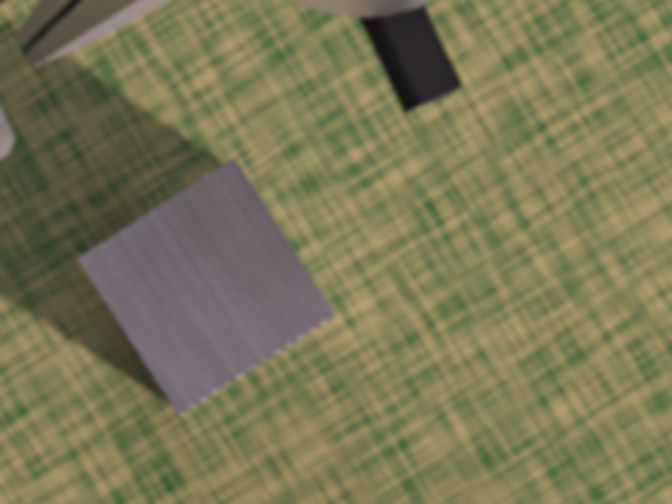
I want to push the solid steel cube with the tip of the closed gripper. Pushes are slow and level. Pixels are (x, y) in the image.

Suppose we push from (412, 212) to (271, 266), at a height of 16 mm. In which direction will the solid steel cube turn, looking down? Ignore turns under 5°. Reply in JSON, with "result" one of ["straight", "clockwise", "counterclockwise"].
{"result": "straight"}
